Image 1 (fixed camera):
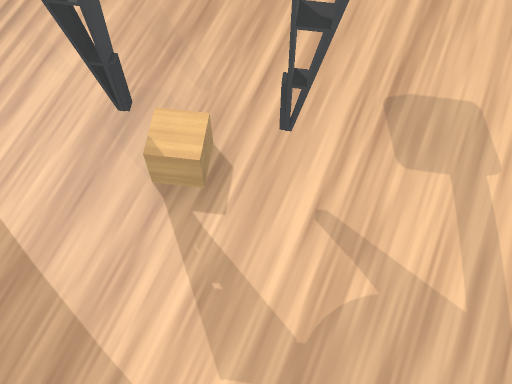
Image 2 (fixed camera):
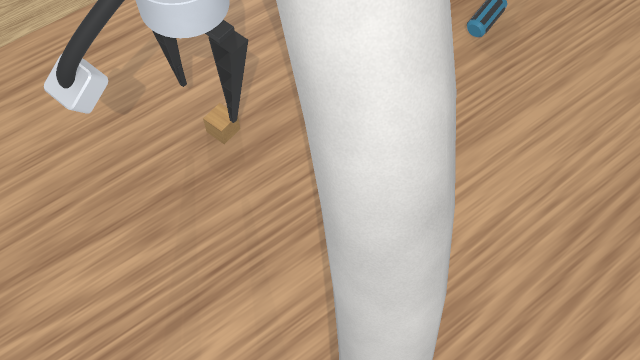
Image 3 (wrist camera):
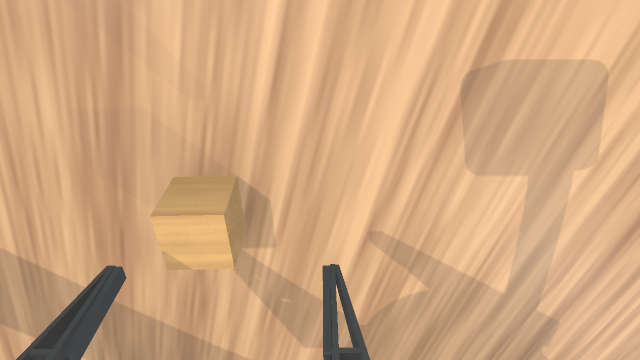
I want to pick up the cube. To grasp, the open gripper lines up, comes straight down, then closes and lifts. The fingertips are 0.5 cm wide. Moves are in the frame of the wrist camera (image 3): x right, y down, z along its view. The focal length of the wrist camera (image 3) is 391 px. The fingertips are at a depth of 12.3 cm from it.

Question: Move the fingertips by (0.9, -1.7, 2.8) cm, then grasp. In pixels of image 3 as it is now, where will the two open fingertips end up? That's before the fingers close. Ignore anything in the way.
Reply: (184, 209) and (345, 208)

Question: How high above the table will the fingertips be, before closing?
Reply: 0.5 cm

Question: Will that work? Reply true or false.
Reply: false
